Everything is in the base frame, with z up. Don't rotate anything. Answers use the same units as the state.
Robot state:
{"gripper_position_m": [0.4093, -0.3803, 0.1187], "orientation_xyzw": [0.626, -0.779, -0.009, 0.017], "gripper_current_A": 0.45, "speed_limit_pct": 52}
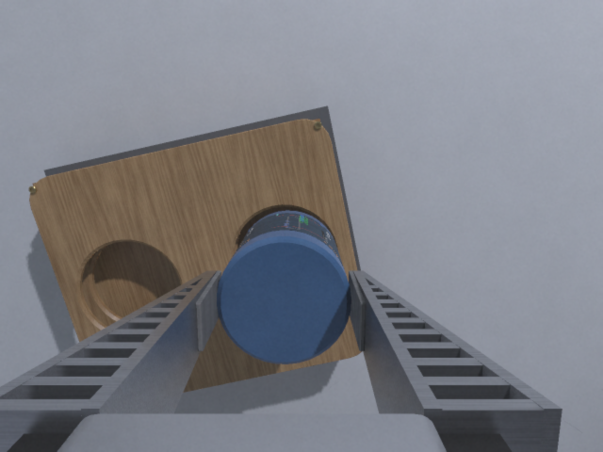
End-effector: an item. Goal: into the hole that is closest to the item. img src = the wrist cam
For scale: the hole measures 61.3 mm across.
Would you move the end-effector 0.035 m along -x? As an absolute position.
[0.3743, -0.3803, 0.1187]
